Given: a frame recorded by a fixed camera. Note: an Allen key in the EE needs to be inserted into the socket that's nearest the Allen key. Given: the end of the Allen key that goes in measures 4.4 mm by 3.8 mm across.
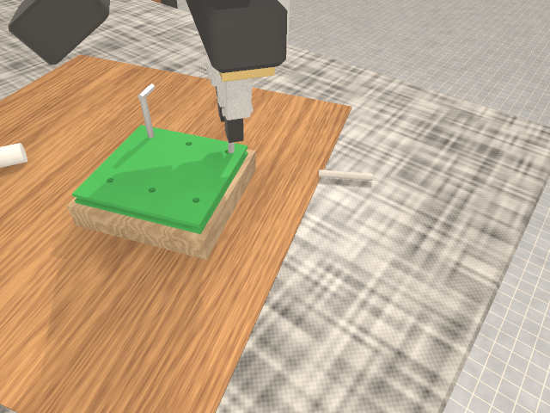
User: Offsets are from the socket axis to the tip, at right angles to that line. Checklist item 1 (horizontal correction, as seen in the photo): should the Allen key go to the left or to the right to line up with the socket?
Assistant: Left
